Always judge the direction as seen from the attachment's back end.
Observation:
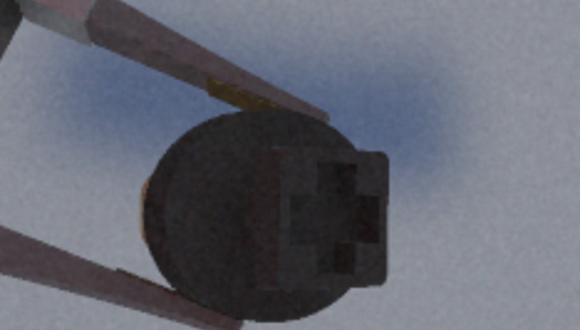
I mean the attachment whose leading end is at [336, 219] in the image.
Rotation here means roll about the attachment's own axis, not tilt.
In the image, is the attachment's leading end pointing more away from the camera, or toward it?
Toward

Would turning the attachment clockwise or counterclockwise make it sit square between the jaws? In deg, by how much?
Counterclockwise, 27.3°
